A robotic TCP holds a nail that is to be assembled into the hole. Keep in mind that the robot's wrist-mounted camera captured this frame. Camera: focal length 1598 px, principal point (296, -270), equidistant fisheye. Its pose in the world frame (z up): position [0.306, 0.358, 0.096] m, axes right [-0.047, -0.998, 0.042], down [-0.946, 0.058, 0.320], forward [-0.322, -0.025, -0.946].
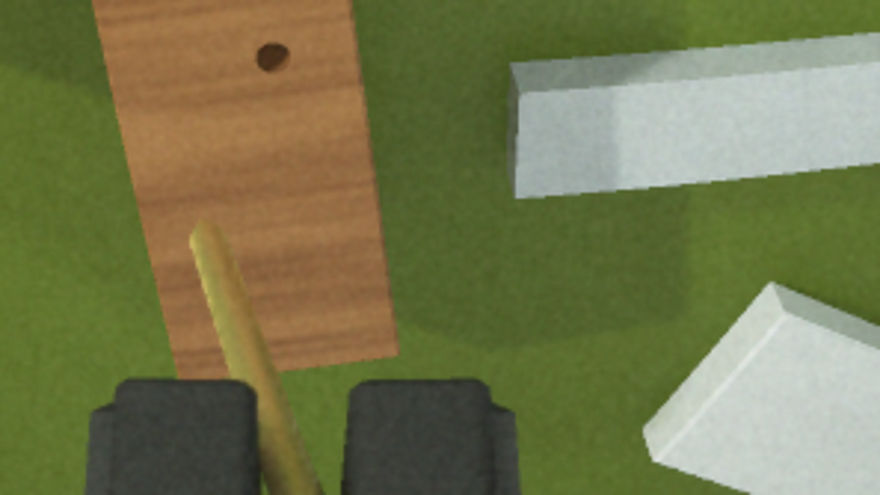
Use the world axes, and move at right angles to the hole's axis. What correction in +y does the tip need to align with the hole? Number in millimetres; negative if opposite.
-6.9
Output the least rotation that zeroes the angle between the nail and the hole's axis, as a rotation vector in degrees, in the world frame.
[-8, -14, 0]
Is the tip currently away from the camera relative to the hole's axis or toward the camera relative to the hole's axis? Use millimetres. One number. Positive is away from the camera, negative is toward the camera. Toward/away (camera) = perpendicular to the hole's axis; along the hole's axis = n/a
+1.9
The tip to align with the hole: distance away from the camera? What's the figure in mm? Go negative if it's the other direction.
-1.9
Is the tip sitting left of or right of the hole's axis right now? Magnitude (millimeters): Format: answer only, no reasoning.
left, 6.8 mm
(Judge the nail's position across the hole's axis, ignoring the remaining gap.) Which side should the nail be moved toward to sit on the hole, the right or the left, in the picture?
right
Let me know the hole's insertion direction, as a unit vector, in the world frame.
[0.00, 0.00, -1.00]
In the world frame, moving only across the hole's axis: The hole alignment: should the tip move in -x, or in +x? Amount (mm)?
+x, 1.6 mm
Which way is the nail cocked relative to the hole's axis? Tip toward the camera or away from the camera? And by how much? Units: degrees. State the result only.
away, 15°
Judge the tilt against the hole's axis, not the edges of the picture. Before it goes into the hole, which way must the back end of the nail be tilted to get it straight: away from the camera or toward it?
The back end must be tilted 15° away from the camera.
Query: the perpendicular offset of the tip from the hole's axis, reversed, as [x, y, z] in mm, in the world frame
[1.6, -6.9, 0.0]
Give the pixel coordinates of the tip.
(202, 220)
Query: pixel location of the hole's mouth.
(273, 57)
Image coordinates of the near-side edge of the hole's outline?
(273, 42)
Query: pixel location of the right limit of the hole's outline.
(290, 57)
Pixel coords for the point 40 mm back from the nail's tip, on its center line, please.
(279, 447)
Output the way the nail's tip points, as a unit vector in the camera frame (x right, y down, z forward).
[-0.17, -0.07, 0.98]
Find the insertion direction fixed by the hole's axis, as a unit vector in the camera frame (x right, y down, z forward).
[-0.04, -0.32, 0.95]
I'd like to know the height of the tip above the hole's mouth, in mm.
24.3 mm
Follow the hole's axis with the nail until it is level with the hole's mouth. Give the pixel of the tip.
(204, 75)
